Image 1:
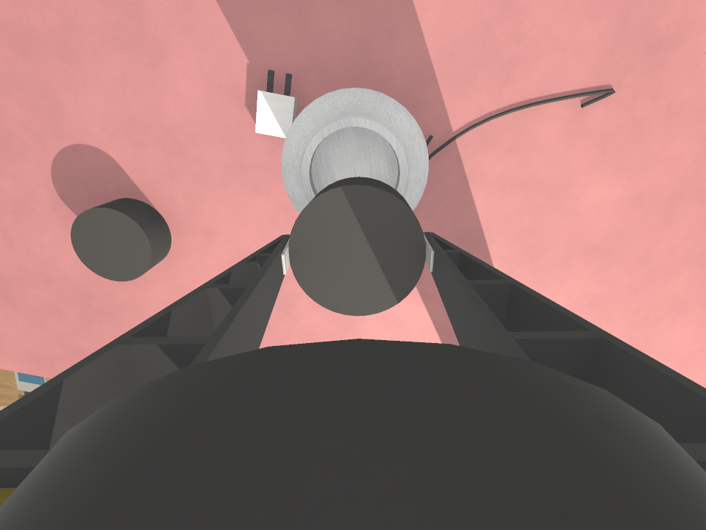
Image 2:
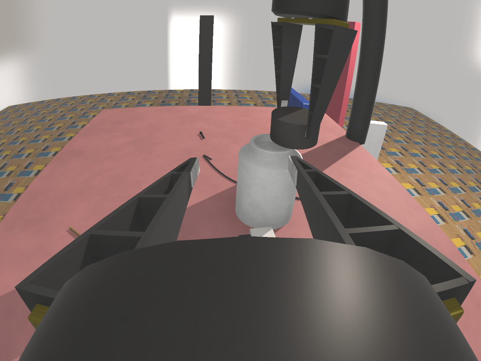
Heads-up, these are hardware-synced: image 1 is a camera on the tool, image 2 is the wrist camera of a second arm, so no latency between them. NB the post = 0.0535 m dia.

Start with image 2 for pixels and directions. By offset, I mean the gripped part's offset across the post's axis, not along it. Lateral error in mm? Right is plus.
25 mm
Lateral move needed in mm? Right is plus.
-25 mm
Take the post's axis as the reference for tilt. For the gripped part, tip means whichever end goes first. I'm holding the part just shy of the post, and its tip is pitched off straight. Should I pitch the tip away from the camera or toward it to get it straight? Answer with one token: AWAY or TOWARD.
TOWARD
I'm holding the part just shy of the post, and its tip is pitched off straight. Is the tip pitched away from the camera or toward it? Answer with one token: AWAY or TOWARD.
AWAY
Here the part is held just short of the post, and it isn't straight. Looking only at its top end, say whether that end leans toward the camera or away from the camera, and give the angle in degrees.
Toward the camera, 3°
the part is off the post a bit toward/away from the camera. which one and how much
away, 17 mm
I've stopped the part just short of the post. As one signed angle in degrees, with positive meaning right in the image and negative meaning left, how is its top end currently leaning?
-2°
